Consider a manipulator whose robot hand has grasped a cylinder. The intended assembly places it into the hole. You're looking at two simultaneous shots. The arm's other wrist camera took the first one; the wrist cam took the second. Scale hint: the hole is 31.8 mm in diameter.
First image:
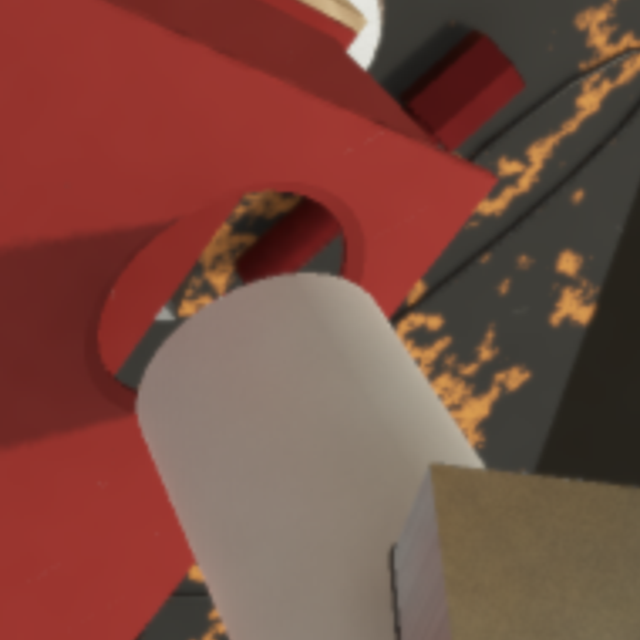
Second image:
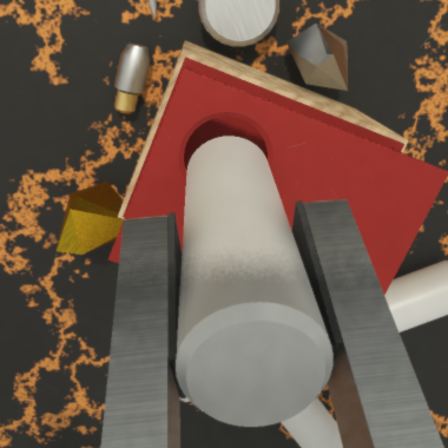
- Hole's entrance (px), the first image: [232, 306]
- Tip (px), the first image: [259, 363]
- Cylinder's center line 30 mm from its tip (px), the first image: [374, 576]
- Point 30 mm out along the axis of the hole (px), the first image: [362, 496]
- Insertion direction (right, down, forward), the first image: [-0.52, -0.63, 0.58]
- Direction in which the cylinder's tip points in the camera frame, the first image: [-0.44, -0.62, 0.65]
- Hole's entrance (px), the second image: [226, 158]
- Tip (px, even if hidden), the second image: [227, 171]
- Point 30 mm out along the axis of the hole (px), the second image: [233, 191]
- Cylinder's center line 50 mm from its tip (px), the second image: [241, 268]
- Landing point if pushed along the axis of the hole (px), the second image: [225, 162]
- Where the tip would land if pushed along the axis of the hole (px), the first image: [221, 307]
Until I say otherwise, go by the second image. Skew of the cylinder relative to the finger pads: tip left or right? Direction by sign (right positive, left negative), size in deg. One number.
1
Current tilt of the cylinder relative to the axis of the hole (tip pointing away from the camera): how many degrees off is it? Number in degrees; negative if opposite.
-6
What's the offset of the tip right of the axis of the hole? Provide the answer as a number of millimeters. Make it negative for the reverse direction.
-0.5
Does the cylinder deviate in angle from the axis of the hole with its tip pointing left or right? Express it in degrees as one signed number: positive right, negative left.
2
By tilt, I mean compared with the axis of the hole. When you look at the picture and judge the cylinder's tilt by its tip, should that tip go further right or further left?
The tip should go further left.
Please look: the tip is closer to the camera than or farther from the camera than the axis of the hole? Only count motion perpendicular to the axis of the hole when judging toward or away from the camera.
Farther
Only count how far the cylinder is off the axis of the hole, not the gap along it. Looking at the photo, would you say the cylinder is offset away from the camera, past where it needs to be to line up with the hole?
Yes
